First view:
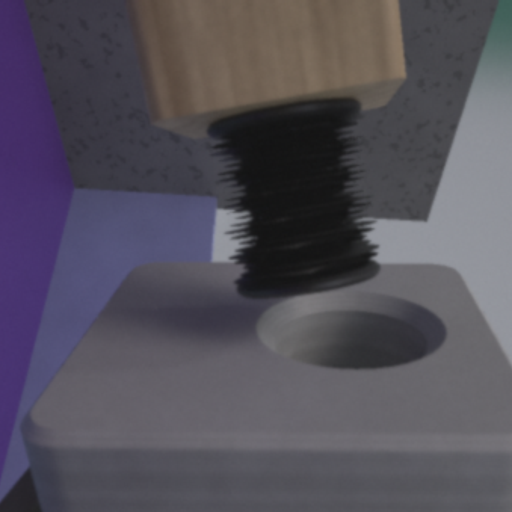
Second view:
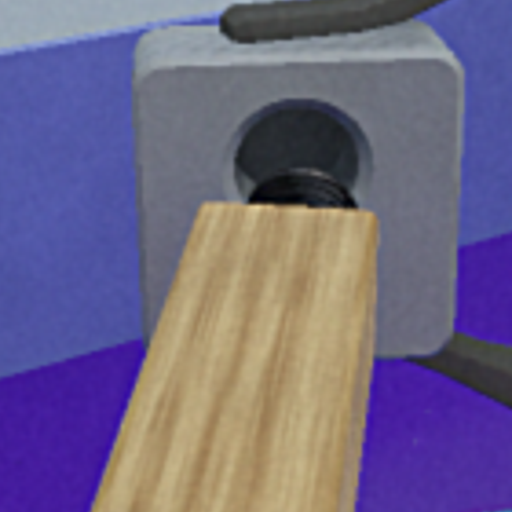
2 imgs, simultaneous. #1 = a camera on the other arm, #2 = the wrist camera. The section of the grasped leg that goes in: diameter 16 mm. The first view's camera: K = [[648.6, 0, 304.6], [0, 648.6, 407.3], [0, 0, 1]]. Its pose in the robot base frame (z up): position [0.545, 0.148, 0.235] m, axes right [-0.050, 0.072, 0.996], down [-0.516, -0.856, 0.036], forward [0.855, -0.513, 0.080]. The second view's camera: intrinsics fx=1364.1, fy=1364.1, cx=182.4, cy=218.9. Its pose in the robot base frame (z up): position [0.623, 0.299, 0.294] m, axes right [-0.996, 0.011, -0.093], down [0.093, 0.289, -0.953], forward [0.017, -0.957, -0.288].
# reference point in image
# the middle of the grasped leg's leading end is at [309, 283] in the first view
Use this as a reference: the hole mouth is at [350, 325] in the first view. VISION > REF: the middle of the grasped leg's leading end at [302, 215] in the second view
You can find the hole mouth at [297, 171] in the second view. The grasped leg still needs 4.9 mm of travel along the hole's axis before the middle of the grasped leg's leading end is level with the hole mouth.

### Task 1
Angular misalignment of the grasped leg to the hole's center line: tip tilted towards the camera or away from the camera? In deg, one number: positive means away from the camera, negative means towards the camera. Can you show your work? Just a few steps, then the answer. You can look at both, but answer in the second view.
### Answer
Tip at [302, 215]
50 mm back along its center line: [247, 456]
If it were straight, that would be at [352, 391]
The difference has a component of 43.5 px away from the camera
At about 8.67 px/mm, that's 43.5 / 8.67 = 5.0 mm
Its tail end leans asin(5.0 / 50) = 6° that way, so its tip points towards the camera
=> -6

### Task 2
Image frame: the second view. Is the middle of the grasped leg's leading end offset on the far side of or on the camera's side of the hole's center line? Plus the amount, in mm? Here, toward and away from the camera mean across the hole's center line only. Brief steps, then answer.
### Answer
The second view: tip at [302, 215], hole at [297, 171]
The first view: tip at [309, 283], hole at [350, 325]
Let g be the gap along the axis, d the offset away from the second view's camera, and s the offset to the right in the second view
s ≈ -1.0 mm
In the second view it looks 5.9 mm out along the axis: 0.34 g + 0.94 d + 0.01 s = 5.9
In the first view it looks 4.3 mm out along the axis: 0.91 g - 0.13 d - 0.38 s = 4.3
Solving: g = 5.0 mm, d = 4.5 mm
=> Far side, 4.5 mm

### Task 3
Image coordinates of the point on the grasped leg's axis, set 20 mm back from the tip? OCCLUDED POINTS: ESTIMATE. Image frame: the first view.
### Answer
[277, 76]

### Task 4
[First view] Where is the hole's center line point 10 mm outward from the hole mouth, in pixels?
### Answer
[354, 235]

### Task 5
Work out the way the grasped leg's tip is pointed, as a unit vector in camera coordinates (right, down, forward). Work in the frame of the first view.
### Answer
[0.16, 0.94, 0.32]

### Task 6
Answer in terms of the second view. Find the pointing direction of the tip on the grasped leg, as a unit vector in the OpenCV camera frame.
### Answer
[0.19, -0.50, 0.85]

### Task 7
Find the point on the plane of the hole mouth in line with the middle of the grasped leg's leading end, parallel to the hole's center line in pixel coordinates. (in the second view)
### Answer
[299, 203]

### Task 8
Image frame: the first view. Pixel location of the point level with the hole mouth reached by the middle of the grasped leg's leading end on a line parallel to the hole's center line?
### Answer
[308, 326]

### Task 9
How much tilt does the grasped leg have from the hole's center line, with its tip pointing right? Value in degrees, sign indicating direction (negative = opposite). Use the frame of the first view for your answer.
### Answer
10
